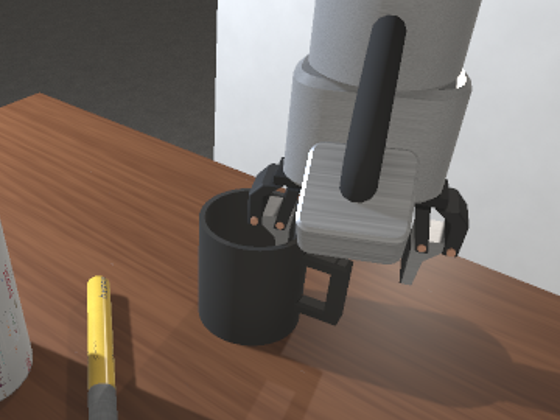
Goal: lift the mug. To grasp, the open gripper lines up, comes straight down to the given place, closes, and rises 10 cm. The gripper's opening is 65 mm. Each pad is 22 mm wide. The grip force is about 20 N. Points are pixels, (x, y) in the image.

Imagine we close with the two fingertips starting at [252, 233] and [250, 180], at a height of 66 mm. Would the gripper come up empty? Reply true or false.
false
